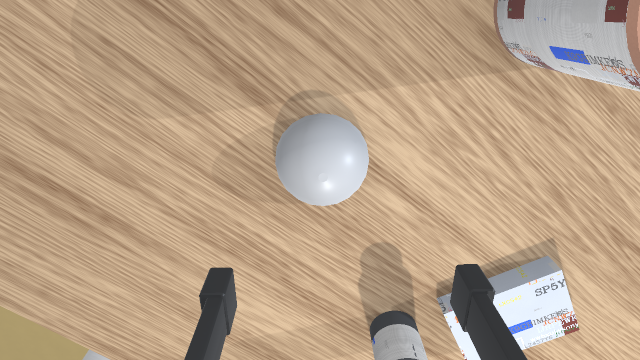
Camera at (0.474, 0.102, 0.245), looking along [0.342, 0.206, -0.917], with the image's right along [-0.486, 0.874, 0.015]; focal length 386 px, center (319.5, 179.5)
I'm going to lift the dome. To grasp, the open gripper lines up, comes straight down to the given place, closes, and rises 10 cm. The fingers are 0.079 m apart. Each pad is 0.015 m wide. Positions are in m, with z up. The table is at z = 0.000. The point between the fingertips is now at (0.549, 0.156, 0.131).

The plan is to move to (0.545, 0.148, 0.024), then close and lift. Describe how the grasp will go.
It slips out of the fingers as they lift.

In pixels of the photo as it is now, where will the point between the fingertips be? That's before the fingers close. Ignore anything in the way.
(323, 162)

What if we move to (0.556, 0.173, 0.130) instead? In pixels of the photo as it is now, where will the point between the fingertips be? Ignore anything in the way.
(372, 313)
